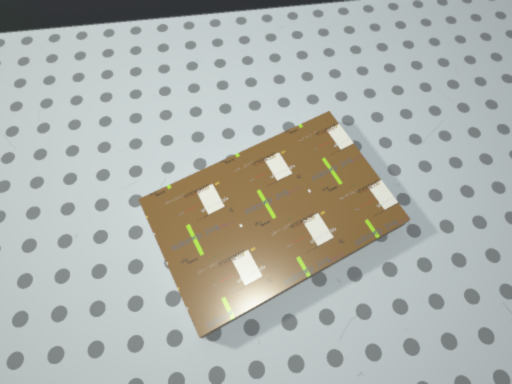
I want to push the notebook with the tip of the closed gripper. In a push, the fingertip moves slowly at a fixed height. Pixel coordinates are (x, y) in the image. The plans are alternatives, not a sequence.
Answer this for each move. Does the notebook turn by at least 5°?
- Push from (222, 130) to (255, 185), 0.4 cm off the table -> No
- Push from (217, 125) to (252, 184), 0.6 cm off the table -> No
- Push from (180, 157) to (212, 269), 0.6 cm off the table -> Yes
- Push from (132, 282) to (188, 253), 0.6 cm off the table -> No
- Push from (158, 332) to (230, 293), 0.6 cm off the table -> Yes
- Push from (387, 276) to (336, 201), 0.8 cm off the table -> Yes
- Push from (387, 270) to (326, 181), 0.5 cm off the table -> Yes
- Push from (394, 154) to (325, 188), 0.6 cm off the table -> No
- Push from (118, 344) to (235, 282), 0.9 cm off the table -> Yes
